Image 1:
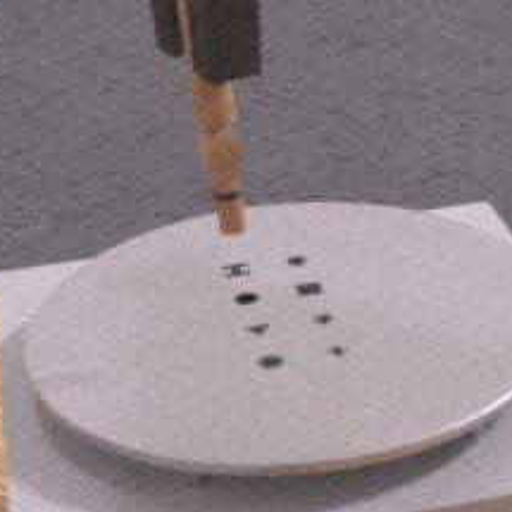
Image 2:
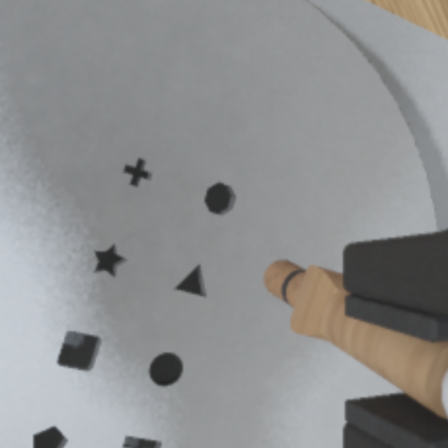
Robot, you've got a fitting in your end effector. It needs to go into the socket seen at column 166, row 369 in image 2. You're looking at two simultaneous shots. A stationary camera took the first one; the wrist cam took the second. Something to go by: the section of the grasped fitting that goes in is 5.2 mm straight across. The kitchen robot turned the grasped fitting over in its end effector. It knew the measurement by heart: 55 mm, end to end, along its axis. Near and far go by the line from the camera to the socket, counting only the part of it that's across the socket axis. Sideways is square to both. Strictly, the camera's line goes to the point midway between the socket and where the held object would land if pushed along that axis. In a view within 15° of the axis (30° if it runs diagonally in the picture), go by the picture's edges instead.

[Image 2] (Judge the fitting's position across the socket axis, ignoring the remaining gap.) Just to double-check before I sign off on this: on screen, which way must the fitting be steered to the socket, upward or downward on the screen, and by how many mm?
Downward, 20.5 mm
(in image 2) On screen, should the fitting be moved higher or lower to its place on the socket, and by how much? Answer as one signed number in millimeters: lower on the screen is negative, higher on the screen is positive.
-20.5 mm
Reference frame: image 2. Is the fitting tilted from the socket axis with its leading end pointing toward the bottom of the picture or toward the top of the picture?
up
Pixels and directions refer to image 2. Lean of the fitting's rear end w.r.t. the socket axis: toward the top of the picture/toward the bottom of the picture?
down
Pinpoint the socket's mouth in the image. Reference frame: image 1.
(246, 298)
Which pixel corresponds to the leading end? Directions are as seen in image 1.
(232, 230)
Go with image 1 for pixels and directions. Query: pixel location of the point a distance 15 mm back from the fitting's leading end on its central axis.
(221, 157)
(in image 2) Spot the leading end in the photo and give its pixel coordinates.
(280, 277)
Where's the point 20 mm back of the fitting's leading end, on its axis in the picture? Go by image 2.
(341, 312)
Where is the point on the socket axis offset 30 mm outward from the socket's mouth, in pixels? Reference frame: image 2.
(224, 422)
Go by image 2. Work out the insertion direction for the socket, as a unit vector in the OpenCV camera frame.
[-0.47, -0.05, 0.88]
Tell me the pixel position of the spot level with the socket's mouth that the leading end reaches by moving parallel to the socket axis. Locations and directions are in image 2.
(222, 255)
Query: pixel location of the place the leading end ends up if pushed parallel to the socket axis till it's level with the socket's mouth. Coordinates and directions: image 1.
(246, 344)
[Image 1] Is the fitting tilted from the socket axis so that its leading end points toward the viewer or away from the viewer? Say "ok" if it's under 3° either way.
toward
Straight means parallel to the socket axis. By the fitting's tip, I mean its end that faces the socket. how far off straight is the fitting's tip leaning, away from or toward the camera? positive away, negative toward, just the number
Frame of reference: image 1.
-4.0°
